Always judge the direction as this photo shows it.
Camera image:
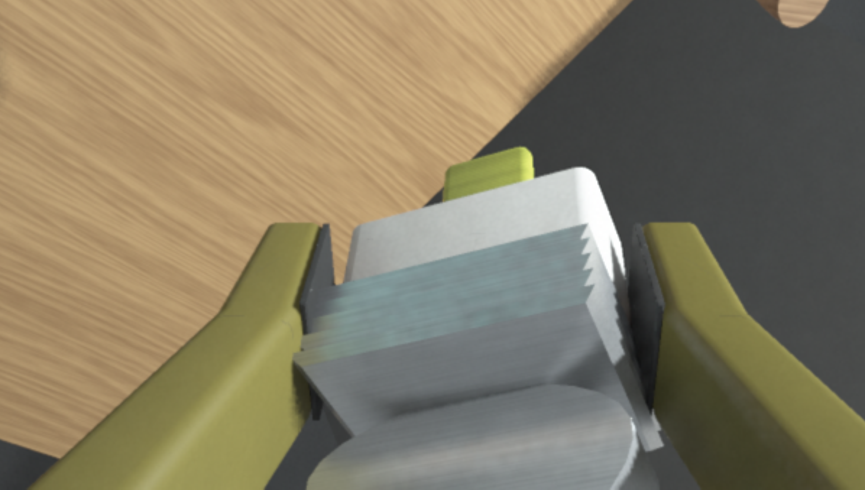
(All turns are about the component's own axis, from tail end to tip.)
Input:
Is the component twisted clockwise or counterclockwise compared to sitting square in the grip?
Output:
Counterclockwise
